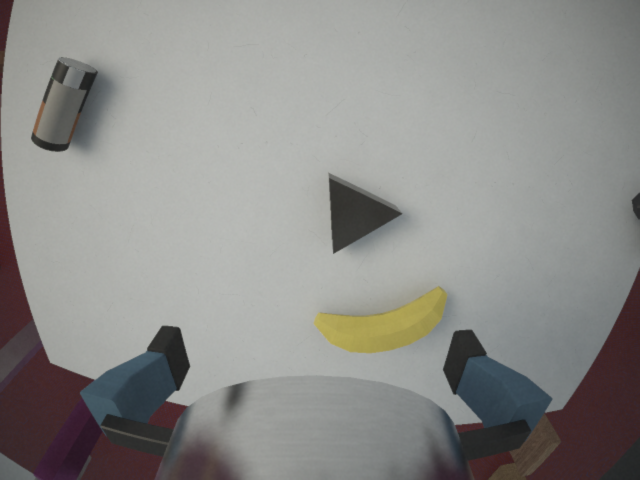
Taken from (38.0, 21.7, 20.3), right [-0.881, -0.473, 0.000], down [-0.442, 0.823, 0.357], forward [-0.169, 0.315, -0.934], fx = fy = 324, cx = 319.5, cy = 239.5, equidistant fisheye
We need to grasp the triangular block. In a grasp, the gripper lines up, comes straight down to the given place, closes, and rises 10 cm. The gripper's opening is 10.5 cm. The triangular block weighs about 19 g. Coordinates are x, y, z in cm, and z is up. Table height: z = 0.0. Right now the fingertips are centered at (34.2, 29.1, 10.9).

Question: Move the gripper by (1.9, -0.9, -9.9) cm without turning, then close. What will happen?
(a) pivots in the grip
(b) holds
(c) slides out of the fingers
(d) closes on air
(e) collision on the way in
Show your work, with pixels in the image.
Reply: Open fingertips: (217, 227) and (379, 229)
Their height above the table: 1.0 cm
Way in: a finger hits the triangular block at (393, 218).
Answer: e

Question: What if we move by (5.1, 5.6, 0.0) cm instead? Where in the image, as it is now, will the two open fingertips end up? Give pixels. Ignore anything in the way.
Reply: (78, 368) and (272, 399)
